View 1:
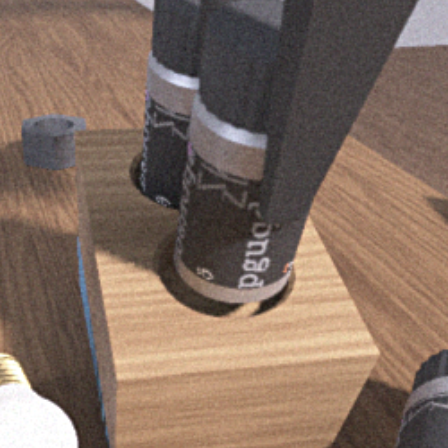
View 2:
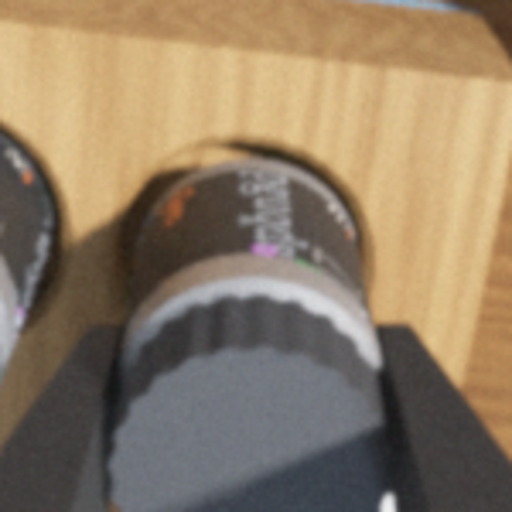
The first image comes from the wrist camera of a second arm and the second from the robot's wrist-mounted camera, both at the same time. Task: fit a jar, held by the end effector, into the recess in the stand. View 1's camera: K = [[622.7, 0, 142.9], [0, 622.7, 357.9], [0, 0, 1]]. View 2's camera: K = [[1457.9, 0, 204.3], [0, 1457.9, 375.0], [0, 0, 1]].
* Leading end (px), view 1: (230, 267)
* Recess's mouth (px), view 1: (224, 266)
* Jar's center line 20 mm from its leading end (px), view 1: (245, 196)
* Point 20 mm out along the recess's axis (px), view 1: (238, 195)
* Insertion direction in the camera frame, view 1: [-0.05, 0.63, 0.77]
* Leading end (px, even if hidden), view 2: (247, 259)
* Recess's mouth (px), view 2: (239, 267)
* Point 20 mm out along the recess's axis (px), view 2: (238, 334)
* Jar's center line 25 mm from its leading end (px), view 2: (248, 343)
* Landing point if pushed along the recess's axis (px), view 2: (247, 258)
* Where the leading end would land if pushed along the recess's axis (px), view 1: (230, 268)
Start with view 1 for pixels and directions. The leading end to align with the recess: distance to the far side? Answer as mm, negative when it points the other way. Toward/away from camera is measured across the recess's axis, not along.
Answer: 0
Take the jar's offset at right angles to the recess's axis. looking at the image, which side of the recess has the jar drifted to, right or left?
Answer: right
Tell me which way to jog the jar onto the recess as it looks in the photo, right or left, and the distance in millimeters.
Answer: Left, 1 millimeter
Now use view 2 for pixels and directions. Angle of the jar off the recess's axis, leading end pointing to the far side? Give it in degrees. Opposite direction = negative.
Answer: 0
